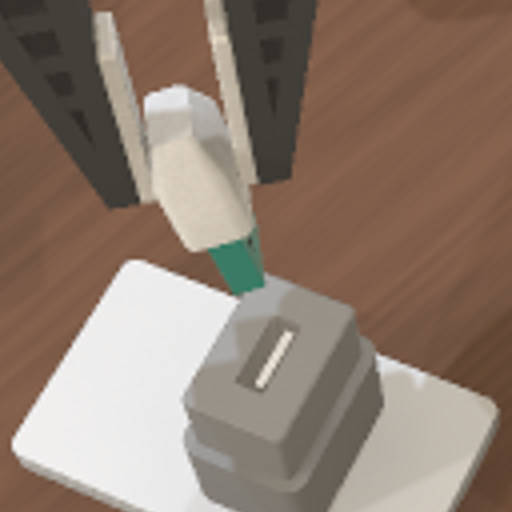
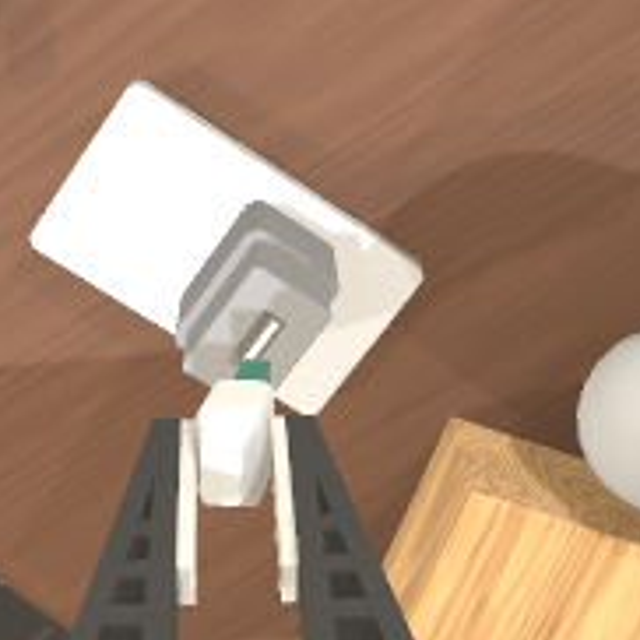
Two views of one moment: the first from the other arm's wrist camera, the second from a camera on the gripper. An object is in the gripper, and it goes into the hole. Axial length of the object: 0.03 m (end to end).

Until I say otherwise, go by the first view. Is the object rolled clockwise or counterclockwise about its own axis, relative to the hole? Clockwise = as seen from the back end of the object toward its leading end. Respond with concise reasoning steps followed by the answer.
Across its leading end, its midline runs from [229, 261] to [261, 252]
Matched to the hole, that would run from [231, 253] to [259, 261]
So it's rolled about 36° counterclockwise
Answer: Counterclockwise
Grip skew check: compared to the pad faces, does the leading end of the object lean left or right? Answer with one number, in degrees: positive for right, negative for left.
11
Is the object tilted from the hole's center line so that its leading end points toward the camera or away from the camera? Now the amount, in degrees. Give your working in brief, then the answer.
Leading end at [245, 257]
30 mm back along its center line: [167, 116]
If it were straight, that would be at [209, 128]
The difference has a component of 25.1 px away from the camera
At about 6.72 px/mm, that's 25.1 / 6.72 = 3.7 mm
Its back end leans asin(3.7 / 30) = 7° that way, so its leading end points toward the camera
Answer: 7° toward
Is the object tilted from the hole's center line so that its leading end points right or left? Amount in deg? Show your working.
Leading end at [245, 257]
30 mm back along its center line: [167, 116]
If it were straight, that would be at [209, 128]
The difference has a component of 37.5 px left
At about 8.34 px/mm, that's 37.5 / 8.34 = 4.5 mm
Its back end leans asin(4.5 / 30) = 9° that way, so its leading end points right
Answer: 9° right
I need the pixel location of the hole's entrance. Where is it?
[268, 353]
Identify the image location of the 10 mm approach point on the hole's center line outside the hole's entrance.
[258, 319]
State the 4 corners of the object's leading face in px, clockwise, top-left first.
[225, 227], [256, 218], [266, 288], [234, 297]
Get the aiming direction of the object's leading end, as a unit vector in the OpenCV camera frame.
[0.23, 0.55, 0.80]
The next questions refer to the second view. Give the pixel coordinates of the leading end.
[257, 395]
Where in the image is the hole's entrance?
[256, 342]
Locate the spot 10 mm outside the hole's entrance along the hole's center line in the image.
[256, 367]
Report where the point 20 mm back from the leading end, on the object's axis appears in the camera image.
[234, 446]
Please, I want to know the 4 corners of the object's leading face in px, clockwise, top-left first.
[242, 358], [271, 359], [272, 432], [244, 430]
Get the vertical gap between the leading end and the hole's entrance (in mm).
23.6
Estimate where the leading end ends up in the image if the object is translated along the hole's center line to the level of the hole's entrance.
[258, 332]
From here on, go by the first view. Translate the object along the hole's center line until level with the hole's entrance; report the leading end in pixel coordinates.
[269, 342]
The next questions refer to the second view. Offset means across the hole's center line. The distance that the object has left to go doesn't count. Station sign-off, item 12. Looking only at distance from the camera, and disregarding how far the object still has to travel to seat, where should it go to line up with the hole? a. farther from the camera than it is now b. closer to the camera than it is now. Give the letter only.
a
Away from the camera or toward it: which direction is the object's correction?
Away from the camera.
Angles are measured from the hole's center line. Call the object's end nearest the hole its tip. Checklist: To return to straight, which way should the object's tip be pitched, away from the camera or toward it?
The tip should be pitched 6° toward the camera.
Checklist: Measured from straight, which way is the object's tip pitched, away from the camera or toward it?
The tip is pitched 6° away from the camera.
